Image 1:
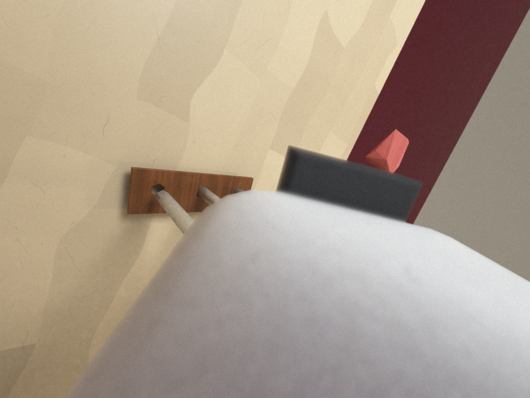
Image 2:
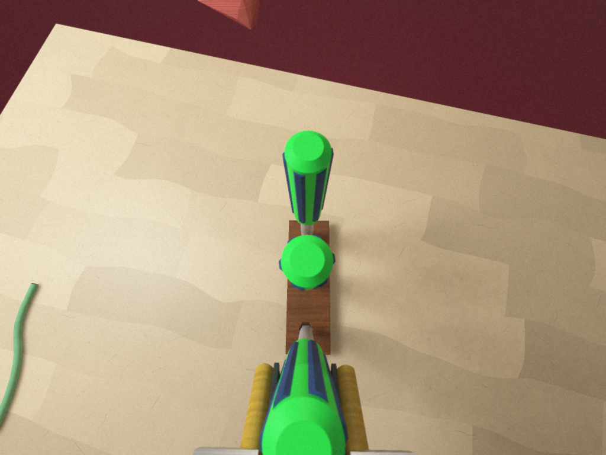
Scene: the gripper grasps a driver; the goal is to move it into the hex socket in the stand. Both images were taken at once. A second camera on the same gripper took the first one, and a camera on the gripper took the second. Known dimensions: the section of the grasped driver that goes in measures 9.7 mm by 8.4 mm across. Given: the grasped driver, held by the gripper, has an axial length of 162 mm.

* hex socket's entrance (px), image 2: (306, 329)
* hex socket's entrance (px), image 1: (157, 190)
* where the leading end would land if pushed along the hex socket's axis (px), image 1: (157, 190)
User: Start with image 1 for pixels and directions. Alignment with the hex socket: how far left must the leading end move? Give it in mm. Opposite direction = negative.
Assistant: 0.0
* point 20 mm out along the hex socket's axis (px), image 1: (165, 200)
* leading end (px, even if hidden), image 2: (306, 331)
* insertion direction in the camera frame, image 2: [0.01, 0.24, 0.97]
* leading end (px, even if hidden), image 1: (161, 195)
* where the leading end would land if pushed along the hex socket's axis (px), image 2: (306, 329)
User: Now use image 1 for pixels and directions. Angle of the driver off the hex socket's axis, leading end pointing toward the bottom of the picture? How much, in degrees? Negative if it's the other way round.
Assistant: 0
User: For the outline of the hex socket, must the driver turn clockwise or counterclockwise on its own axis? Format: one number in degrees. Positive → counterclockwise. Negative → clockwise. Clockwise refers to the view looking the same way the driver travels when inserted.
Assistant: 0
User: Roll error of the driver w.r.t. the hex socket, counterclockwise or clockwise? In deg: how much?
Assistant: 0 deg
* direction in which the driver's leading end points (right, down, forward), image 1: [-0.61, -0.36, 0.70]
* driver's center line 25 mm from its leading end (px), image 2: (306, 336)
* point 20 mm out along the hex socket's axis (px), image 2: (306, 332)
